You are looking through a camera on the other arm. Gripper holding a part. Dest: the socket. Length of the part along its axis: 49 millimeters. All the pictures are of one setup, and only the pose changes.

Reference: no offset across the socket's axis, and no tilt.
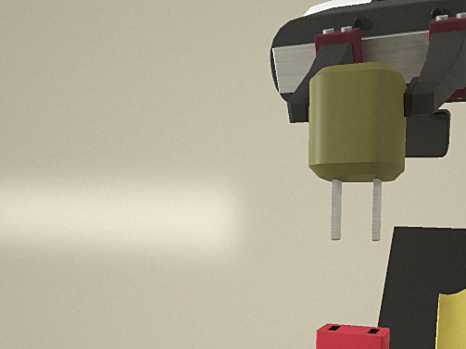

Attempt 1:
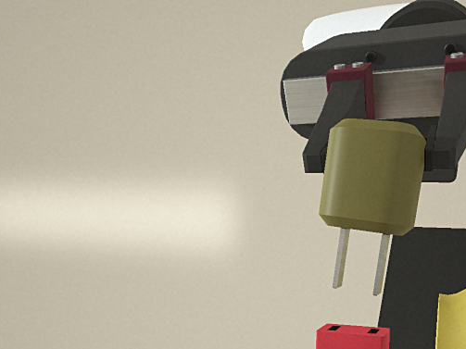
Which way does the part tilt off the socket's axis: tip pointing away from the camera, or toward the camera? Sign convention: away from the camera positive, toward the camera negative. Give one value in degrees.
1

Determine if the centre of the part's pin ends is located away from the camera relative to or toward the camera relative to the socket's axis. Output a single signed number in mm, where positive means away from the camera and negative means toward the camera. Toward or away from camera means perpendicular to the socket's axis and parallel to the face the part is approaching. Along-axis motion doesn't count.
-2
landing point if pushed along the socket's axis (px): x=355, y=330
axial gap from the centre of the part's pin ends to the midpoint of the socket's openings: 13 mm

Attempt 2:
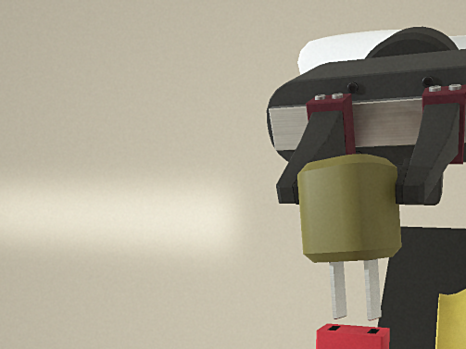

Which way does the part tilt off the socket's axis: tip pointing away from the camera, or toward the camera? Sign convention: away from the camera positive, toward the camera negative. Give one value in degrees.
-1

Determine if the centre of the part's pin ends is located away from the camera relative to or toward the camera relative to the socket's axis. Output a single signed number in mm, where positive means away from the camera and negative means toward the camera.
2
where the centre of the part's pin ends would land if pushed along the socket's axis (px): x=356, y=328
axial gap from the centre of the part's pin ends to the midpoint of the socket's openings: 3 mm

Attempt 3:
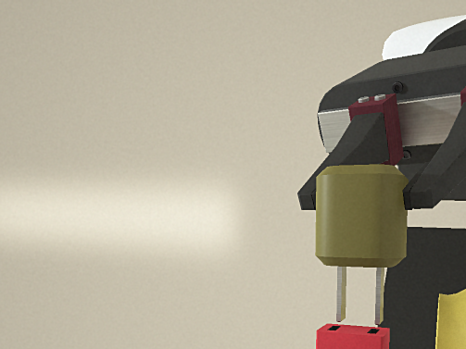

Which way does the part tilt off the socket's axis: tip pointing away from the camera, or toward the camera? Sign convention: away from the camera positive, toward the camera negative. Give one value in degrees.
0

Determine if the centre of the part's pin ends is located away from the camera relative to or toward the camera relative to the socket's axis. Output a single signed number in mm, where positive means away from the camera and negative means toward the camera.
6
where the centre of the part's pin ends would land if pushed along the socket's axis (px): x=359, y=325
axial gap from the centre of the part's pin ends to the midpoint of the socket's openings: 1 mm

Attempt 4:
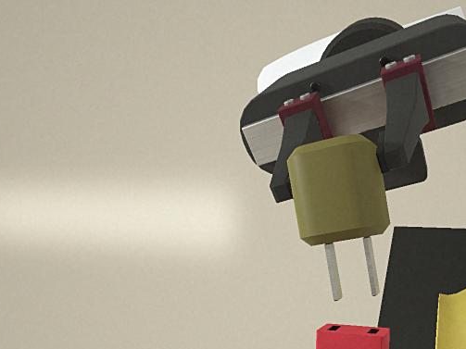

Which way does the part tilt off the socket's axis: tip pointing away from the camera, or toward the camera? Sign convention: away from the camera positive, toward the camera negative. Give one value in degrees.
-1

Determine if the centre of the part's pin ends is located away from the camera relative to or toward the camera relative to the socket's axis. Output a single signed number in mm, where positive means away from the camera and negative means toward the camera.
6
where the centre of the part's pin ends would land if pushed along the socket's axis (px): x=356, y=326
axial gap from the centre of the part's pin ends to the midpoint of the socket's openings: 10 mm

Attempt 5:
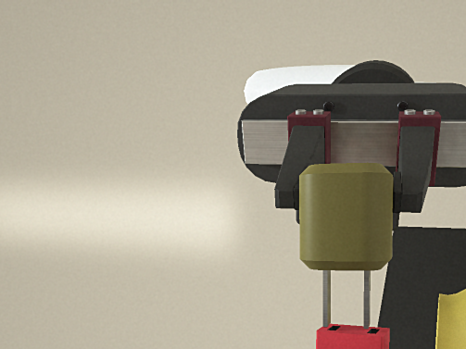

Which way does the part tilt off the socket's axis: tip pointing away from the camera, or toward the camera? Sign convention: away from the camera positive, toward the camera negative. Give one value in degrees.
1

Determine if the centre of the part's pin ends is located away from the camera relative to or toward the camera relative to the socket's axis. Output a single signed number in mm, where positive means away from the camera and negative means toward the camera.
0
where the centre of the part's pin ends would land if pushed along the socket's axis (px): x=346, y=329
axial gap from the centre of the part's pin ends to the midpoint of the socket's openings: 1 mm
